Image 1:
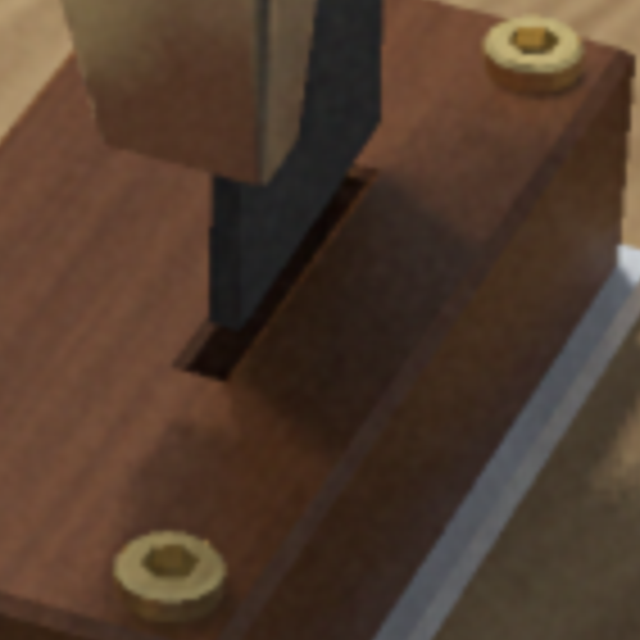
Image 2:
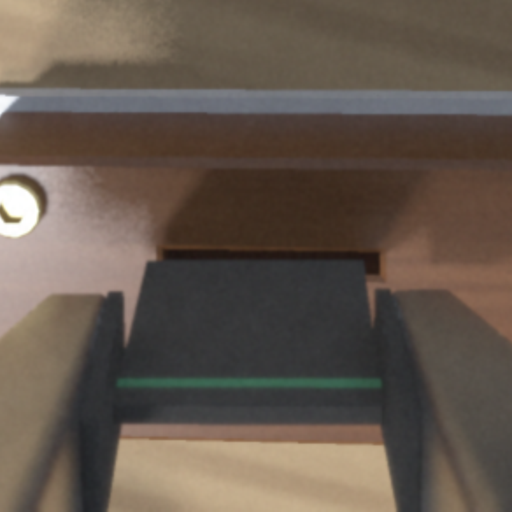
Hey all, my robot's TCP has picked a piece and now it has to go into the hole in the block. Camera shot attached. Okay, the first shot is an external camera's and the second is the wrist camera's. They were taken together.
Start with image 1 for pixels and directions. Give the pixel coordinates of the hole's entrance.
(277, 267)
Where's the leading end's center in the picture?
(296, 224)
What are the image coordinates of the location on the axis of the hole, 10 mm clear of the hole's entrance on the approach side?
(282, 139)
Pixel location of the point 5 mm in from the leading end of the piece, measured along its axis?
(297, 161)
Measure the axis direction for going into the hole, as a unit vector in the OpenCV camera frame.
[-0.05, 0.77, 0.63]
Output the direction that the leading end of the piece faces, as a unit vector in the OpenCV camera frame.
[-0.03, 0.75, 0.66]
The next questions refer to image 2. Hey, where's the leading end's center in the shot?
(254, 268)
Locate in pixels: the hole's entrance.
(270, 264)
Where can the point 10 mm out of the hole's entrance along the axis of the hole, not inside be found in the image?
(266, 301)
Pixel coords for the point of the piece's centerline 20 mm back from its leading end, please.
(250, 352)
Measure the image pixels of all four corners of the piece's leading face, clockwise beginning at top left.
(146, 259), (363, 259), (363, 277), (147, 277)
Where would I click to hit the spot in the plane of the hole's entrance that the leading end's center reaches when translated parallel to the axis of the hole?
(256, 259)
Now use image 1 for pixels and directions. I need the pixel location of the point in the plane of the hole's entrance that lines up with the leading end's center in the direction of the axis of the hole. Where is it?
(294, 255)
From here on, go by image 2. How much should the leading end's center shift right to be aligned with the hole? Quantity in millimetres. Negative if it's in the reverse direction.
+1.7
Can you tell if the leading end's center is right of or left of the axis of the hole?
Left
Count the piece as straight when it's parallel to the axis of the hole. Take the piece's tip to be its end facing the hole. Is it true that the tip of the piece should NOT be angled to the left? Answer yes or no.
yes
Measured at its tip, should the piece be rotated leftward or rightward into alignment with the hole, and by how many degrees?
Rightward, 2°
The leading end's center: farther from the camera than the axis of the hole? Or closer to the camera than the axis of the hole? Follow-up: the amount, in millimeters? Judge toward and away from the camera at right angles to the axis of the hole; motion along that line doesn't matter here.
0.3 mm closer
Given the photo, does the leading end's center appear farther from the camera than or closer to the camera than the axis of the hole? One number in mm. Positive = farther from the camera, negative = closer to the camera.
-0.3
